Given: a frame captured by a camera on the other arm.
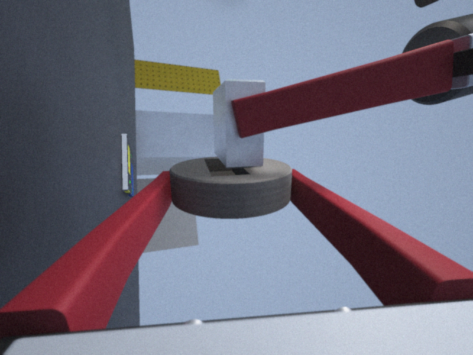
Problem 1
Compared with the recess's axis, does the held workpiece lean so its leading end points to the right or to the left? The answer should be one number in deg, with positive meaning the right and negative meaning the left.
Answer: 0
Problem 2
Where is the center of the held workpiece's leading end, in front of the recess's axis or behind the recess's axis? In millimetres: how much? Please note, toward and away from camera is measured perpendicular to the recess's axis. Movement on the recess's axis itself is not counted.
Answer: Unclear from this view: somewhere between 1.0 mm in front and 14.0 mm behind. A closer look or another angle would help.
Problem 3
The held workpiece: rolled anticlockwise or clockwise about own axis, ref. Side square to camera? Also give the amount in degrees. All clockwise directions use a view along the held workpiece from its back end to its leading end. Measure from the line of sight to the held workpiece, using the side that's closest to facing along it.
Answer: Anticlockwise, 12°
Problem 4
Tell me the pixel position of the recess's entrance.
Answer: (223, 165)
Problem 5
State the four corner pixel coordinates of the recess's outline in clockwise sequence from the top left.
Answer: (203, 158), (231, 157), (250, 174), (211, 176)
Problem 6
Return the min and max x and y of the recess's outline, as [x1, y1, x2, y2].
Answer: [203, 157, 250, 176]
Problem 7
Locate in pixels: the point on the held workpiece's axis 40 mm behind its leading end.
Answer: (234, 96)
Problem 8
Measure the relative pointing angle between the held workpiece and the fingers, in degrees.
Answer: 76°
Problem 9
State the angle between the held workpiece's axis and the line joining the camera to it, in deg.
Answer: 80°
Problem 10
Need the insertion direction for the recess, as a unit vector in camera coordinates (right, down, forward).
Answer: [0.00, 0.97, 0.25]
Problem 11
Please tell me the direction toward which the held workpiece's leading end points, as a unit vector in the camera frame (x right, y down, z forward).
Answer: [0.00, 0.97, 0.25]
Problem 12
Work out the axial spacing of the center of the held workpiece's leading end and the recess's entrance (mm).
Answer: 3.6 mm
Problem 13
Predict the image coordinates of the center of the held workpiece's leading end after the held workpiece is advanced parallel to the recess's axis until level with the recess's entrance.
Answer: (234, 165)
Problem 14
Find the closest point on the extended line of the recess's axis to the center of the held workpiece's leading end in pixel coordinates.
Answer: (223, 160)
